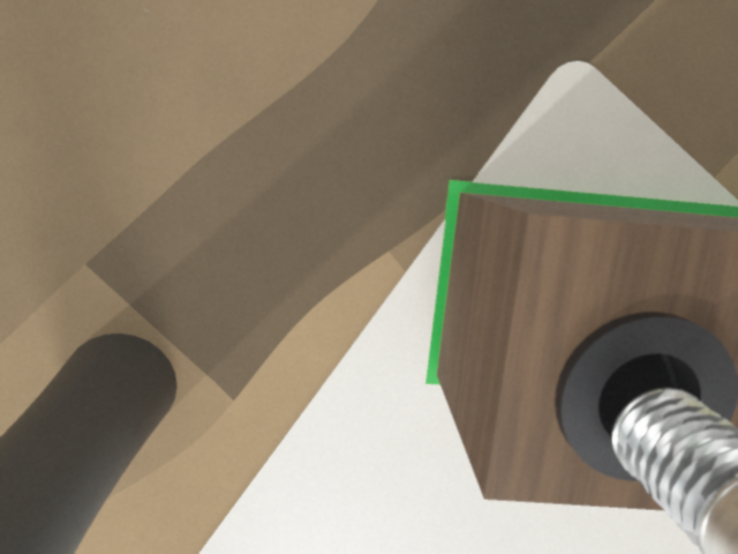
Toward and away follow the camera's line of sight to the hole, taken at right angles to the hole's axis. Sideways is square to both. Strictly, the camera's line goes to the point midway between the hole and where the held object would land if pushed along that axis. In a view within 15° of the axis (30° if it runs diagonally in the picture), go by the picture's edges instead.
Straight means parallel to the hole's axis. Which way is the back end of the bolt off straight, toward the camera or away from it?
Away from the camera, by 3.6°.
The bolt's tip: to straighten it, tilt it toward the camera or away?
Away, by 3.6°.
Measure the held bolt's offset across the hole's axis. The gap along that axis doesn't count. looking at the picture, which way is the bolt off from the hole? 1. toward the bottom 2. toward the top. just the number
1
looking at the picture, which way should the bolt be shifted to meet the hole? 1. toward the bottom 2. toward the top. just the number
2
